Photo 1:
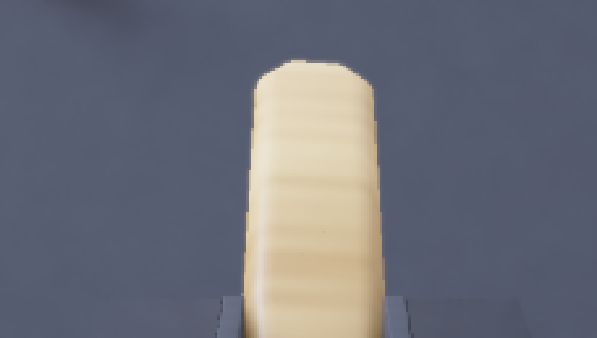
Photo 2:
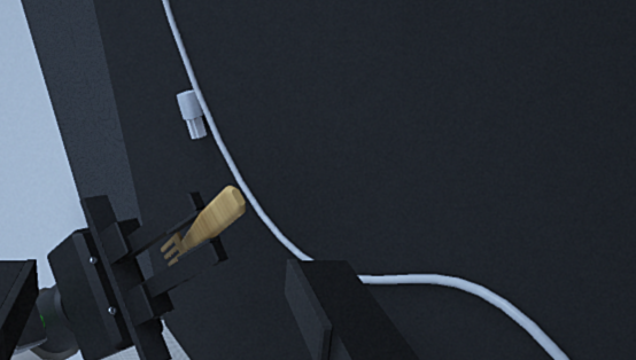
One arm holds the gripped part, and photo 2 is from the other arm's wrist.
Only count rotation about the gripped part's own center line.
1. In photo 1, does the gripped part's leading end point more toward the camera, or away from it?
away
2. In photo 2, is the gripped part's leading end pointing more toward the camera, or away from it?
toward
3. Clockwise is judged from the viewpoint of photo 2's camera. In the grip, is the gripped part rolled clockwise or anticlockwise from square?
anticlockwise
